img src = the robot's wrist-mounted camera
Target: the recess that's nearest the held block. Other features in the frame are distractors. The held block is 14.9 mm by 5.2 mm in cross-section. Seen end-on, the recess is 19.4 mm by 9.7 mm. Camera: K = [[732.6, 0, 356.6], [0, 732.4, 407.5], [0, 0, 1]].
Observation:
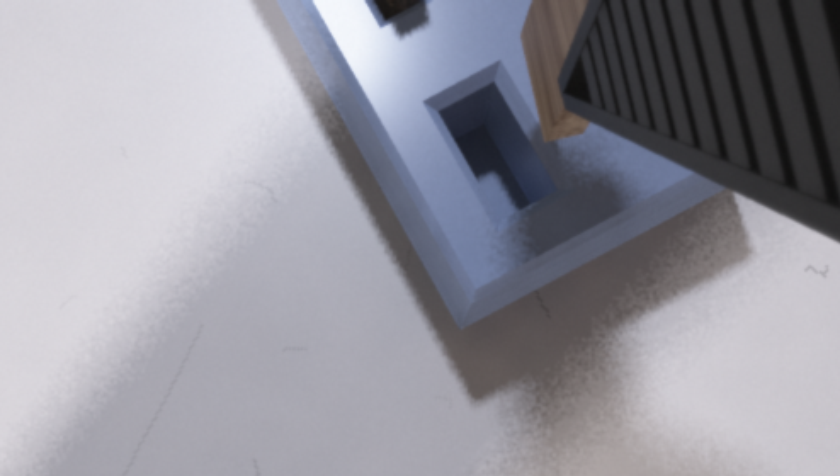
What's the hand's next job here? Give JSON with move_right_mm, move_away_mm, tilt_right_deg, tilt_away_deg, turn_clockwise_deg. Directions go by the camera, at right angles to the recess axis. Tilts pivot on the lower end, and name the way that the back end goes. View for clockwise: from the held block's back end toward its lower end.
{"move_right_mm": -4.1, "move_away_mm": -4.8, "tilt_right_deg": -2, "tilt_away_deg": 2, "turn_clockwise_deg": -16}
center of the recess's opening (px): (498, 145)
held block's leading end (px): (550, 85)
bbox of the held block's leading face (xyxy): [519, 28, 582, 143]
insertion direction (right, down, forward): [0.05, 0.10, 0.99]
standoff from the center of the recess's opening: 10 mm
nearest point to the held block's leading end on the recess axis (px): (509, 109)
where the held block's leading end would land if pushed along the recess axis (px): (535, 123)
